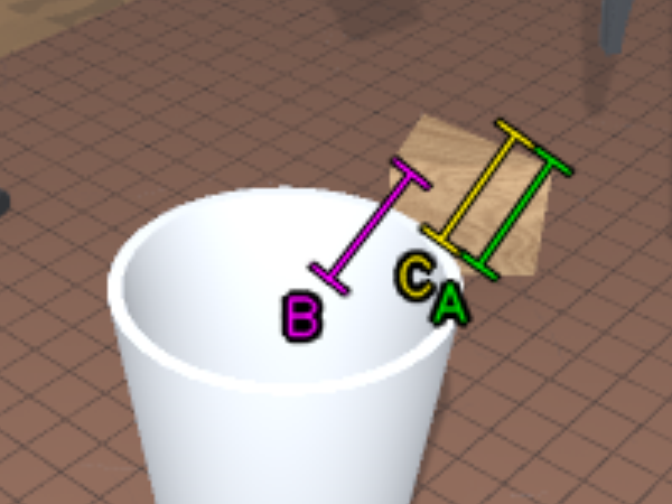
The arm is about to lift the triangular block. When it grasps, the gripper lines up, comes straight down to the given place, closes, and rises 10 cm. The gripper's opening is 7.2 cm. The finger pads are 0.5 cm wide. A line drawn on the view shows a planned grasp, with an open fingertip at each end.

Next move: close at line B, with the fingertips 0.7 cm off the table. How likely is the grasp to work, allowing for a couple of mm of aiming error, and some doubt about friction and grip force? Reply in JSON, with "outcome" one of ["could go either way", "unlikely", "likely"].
{"outcome": "unlikely"}
